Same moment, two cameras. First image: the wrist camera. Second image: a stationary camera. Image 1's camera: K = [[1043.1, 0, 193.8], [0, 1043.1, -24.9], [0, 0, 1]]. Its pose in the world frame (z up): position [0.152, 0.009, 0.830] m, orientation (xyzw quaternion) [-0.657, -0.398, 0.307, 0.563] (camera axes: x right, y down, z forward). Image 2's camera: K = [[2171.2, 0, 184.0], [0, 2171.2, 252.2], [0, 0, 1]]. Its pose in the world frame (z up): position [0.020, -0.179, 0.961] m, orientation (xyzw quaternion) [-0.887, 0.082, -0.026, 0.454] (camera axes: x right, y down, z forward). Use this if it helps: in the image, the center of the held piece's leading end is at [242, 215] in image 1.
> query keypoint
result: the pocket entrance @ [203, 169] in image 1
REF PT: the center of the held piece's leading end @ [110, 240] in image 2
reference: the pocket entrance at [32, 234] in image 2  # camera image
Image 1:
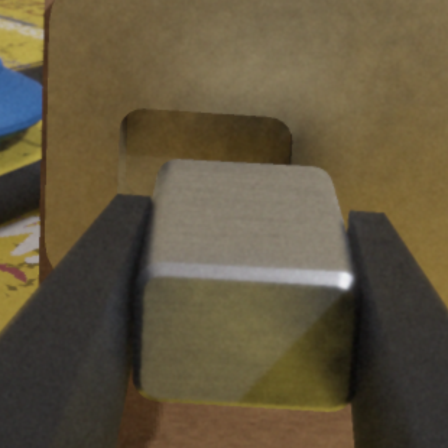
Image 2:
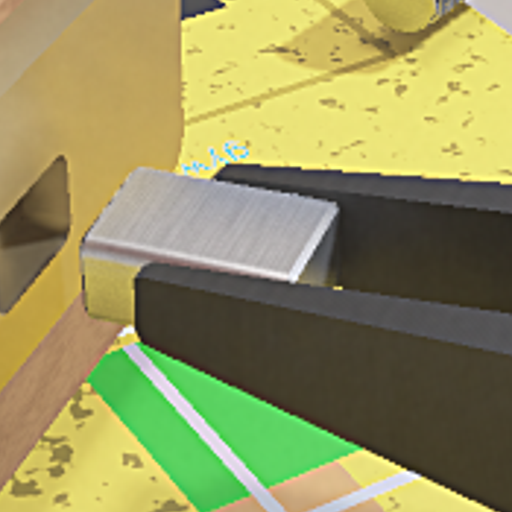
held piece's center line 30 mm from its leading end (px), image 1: [246, 331]
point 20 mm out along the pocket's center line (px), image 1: [192, 229]
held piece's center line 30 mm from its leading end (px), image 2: [302, 278]
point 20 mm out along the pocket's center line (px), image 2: [156, 265]
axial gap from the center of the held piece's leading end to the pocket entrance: 9.7 mm
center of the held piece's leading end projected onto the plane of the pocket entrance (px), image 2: [51, 226]
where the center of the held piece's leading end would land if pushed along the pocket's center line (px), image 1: [244, 187]
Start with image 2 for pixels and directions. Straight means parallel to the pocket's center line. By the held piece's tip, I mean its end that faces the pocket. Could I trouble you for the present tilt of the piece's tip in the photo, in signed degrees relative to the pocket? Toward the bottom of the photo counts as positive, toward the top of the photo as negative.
+2°
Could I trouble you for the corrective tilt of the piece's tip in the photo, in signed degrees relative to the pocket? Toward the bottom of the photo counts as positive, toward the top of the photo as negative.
-2°
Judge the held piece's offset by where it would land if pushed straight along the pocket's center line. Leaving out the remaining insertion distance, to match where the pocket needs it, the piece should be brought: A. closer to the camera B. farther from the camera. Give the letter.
A
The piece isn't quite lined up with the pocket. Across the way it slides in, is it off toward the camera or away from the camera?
away
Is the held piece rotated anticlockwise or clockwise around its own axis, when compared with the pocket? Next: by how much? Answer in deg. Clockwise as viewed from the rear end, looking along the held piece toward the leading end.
0 degrees
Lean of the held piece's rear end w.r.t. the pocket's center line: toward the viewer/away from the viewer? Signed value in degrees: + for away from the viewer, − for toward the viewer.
1
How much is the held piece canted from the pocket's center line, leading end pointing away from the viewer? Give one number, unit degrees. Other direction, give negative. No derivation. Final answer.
-1
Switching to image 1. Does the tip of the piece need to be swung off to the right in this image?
Yes.
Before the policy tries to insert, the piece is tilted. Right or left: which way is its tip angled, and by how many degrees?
Left, 2 degrees
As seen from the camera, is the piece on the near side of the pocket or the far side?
far
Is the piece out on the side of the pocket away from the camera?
Yes
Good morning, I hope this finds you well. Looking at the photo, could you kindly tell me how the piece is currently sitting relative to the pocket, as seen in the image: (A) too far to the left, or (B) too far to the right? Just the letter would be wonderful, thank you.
B
